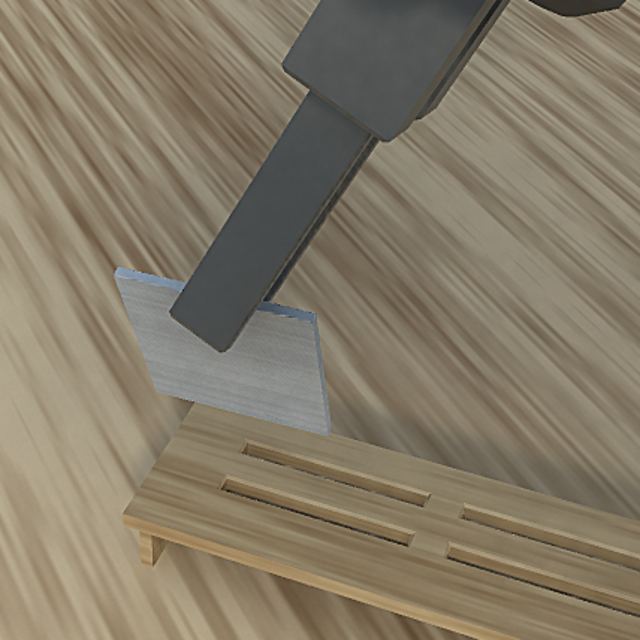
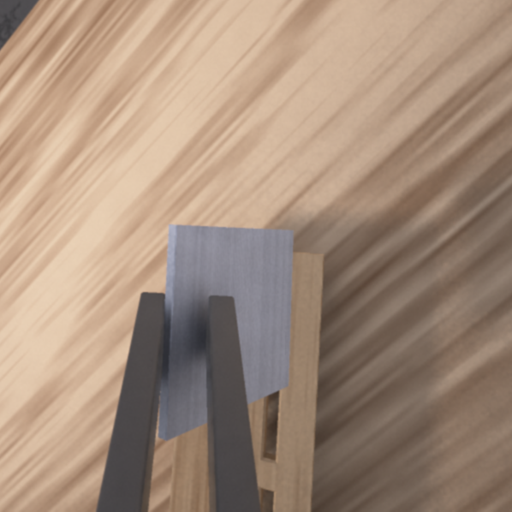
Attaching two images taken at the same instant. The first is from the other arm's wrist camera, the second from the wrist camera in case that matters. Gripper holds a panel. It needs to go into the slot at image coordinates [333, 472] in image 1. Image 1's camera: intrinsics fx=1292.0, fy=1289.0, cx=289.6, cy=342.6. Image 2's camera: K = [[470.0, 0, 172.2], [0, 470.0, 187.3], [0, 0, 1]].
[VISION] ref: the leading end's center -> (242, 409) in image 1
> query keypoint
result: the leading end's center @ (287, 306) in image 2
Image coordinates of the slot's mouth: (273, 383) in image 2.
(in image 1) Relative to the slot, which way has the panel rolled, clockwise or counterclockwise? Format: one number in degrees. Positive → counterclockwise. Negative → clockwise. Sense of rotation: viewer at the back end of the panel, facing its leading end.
2
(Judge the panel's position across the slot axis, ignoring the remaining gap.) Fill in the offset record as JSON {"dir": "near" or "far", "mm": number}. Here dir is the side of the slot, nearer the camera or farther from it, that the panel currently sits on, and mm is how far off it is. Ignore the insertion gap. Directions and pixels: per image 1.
{"dir": "far", "mm": 11}
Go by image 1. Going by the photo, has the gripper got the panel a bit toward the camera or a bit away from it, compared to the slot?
A bit away from the camera, 11 mm.
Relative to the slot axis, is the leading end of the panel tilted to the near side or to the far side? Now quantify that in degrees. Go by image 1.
19° to the far side
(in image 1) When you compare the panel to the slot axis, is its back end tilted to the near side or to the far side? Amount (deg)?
19° to the near side
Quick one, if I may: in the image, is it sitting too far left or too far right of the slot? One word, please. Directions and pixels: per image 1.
left
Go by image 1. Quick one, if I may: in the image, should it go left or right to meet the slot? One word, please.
right
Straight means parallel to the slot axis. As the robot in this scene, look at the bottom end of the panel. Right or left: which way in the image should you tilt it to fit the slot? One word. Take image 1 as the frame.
left
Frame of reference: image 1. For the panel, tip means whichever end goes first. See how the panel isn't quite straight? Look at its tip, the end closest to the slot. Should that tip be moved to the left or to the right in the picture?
Left
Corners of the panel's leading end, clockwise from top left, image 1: (160, 384), (331, 428), (328, 436), (156, 392)
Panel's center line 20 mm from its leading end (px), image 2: (247, 314)
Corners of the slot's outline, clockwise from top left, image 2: (271, 307), (283, 308), (275, 461), (262, 458)
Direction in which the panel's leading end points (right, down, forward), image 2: [0.67, 0.09, 0.74]
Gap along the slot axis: 7 mm
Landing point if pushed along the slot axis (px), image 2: (291, 302)
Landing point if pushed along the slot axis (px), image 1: (242, 433)
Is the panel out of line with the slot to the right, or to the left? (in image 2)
right
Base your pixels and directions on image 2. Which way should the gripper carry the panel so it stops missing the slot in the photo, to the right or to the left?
It should carry it to the left.
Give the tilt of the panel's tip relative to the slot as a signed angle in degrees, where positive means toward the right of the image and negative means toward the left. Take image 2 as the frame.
+20°
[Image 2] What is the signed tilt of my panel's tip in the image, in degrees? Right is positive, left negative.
20°
